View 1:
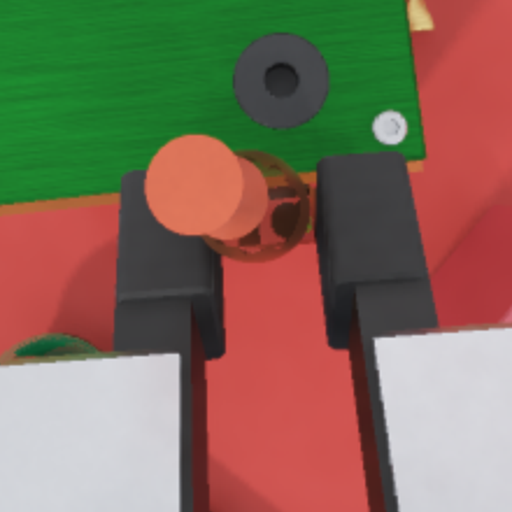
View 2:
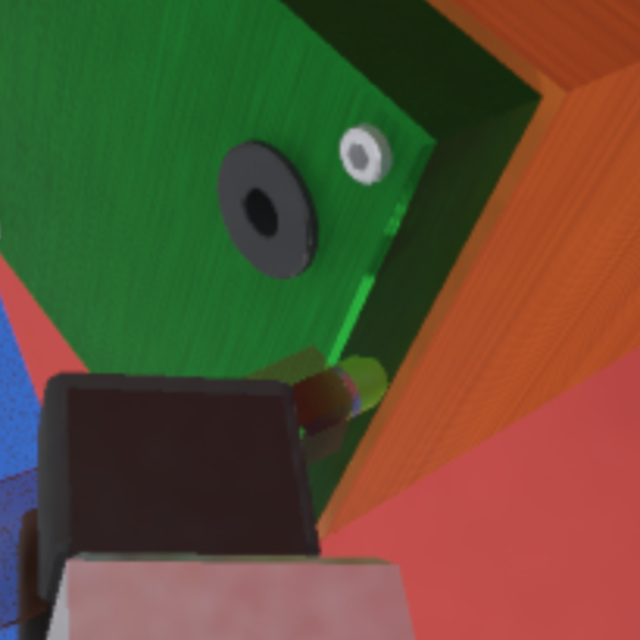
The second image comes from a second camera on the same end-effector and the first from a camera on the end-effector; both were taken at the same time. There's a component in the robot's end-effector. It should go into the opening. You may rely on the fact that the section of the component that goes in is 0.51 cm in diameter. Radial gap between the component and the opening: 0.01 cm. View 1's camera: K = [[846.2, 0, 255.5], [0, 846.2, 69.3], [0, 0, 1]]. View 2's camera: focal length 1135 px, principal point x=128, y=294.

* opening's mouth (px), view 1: x=281, y=79
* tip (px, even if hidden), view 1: x=295, y=223
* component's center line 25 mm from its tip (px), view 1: x=272, y=214
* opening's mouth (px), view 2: x=259, y=213
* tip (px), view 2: x=376, y=374
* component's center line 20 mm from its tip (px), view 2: x=198, y=460
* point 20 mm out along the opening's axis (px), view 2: x=105, y=278
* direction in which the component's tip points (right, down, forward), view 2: [0.88, -0.37, 0.29]
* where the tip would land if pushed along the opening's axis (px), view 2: x=398, y=362
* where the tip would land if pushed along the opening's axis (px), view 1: x=295, y=222
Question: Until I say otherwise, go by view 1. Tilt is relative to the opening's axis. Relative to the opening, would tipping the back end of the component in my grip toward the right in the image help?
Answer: Yes
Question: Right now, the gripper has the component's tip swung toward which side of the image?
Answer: Right
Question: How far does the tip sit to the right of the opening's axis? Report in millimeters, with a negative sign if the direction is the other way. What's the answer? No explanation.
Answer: 2.0
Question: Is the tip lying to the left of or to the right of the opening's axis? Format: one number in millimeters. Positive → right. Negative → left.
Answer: 2.0
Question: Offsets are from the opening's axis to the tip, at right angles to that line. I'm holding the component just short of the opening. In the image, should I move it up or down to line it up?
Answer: up
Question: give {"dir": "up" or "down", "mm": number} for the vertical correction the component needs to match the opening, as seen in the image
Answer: {"dir": "up", "mm": 22.2}
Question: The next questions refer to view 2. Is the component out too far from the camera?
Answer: No
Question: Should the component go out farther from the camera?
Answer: Yes
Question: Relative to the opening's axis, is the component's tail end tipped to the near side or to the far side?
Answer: far side
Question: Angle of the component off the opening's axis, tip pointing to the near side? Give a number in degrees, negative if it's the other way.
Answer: 10
